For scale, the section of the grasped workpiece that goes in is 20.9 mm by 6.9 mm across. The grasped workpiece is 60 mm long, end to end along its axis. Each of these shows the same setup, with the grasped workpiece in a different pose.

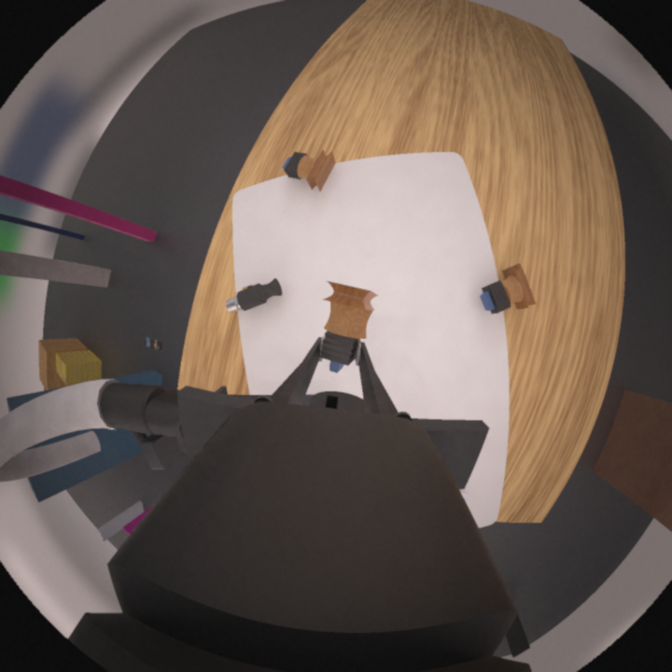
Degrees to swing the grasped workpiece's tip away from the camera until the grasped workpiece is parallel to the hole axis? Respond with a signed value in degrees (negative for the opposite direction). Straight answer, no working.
+1
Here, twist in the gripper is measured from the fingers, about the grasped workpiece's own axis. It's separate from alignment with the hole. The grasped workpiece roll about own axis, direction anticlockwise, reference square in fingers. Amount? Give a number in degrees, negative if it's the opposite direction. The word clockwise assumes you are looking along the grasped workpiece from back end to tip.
-13
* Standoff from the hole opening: 25 mm

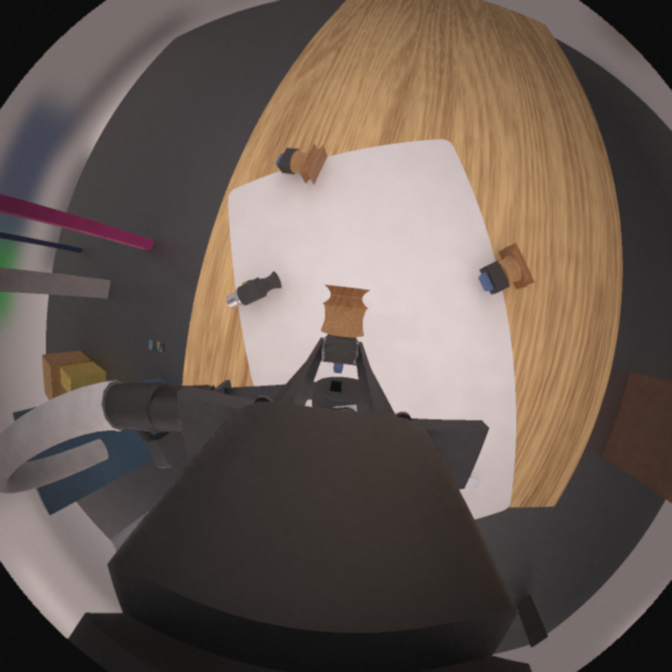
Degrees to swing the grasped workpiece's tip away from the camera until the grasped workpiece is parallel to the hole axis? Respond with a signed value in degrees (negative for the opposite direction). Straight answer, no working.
0
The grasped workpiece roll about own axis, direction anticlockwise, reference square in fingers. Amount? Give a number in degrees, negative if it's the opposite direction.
0
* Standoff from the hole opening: 13 mm

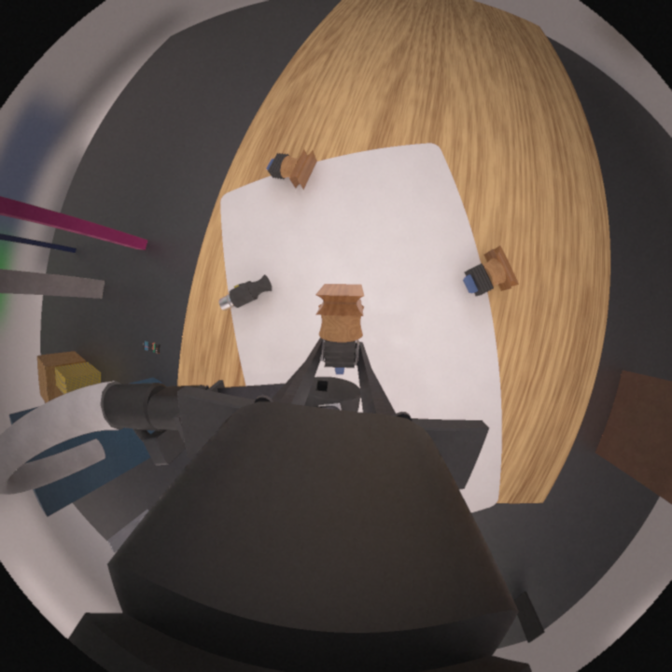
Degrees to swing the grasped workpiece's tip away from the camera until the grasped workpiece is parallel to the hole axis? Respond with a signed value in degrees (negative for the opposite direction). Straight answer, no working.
-9
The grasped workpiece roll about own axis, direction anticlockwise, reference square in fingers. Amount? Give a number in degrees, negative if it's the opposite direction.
0
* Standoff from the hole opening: 18 mm

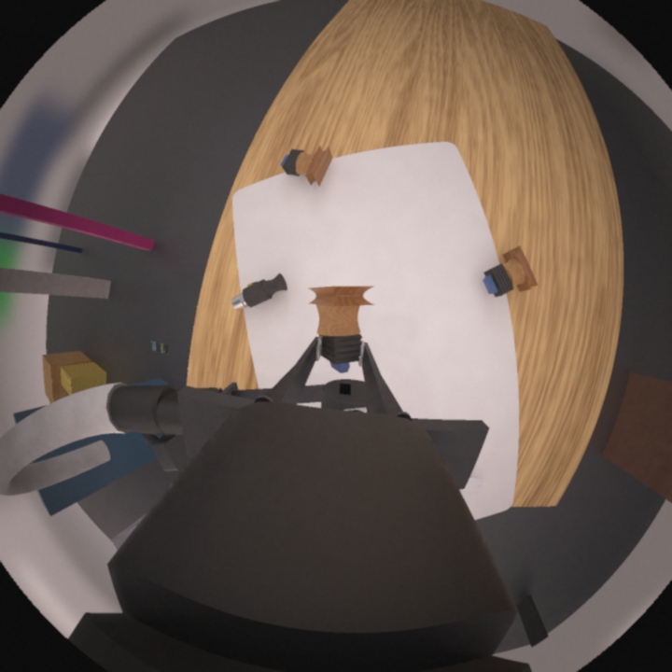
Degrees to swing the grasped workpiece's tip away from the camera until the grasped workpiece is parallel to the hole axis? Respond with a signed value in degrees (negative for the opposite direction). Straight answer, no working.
0
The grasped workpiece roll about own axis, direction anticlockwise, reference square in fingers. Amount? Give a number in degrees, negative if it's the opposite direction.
+26
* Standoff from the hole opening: 15 mm

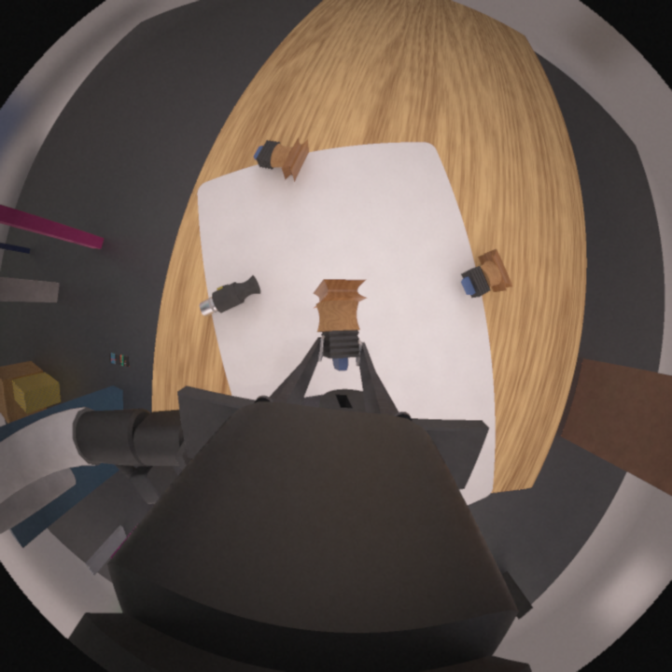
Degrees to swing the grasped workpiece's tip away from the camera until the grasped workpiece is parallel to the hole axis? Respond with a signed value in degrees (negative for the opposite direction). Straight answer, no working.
+10
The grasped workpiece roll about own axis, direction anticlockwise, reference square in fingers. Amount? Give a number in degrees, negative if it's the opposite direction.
+14
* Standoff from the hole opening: 21 mm

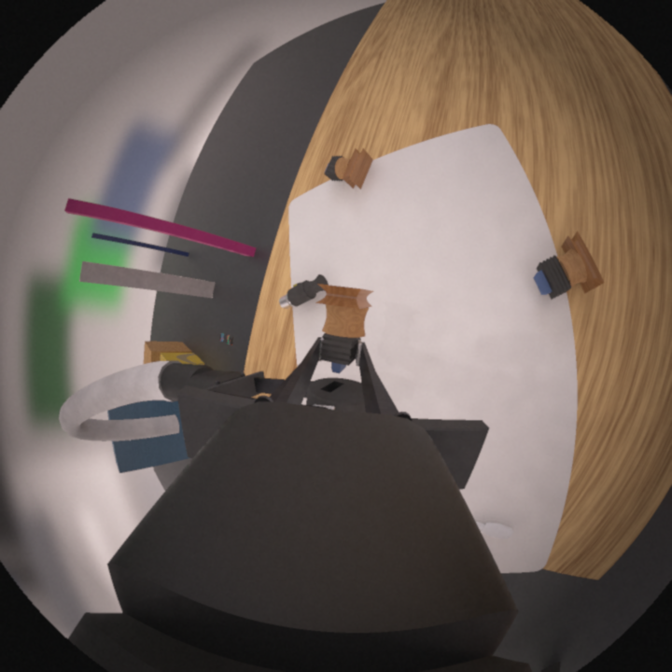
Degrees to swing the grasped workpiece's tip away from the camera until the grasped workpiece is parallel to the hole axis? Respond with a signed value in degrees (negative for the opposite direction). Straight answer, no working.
0
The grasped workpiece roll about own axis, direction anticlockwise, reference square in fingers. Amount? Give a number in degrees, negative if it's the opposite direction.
-15
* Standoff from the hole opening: 11 mm

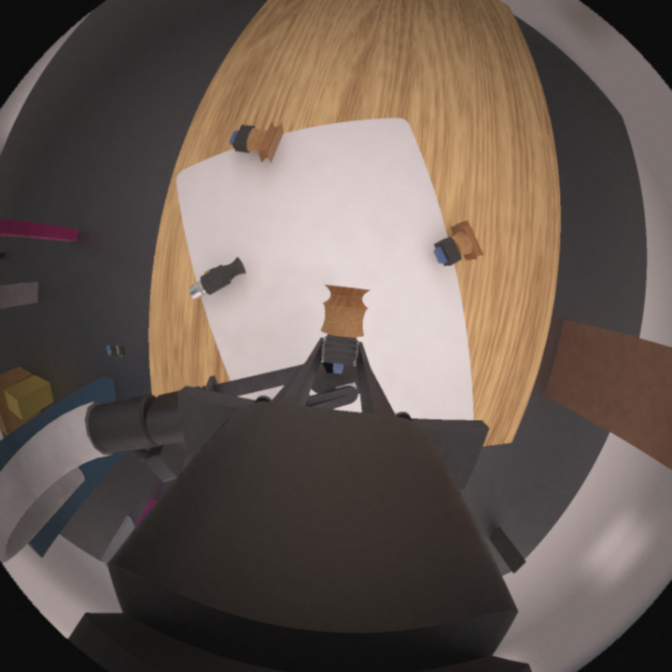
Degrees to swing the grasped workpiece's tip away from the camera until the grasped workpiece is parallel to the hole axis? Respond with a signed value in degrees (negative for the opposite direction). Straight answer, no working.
+8
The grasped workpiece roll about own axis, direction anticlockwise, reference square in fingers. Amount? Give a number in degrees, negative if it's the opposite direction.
0
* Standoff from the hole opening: 8 mm

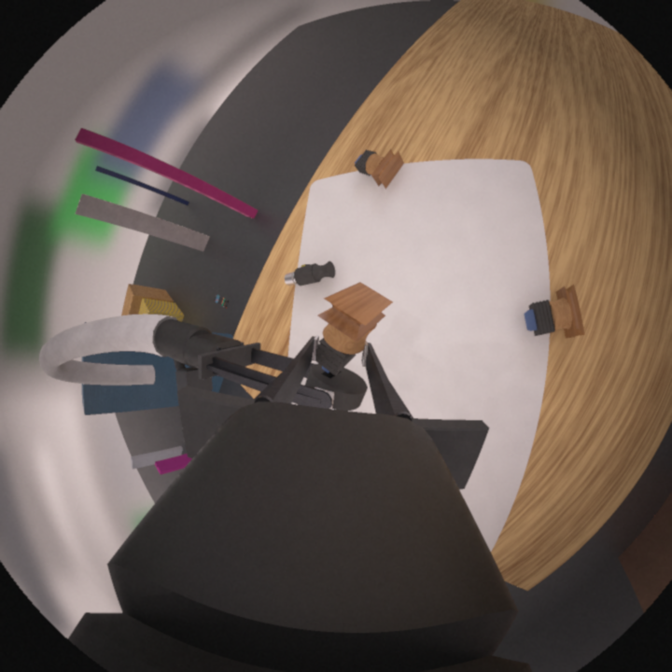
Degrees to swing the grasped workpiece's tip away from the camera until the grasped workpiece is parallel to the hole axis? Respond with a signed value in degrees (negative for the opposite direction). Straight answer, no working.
-20
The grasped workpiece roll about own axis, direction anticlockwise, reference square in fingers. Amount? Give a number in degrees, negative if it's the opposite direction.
-26
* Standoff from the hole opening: 9 mm
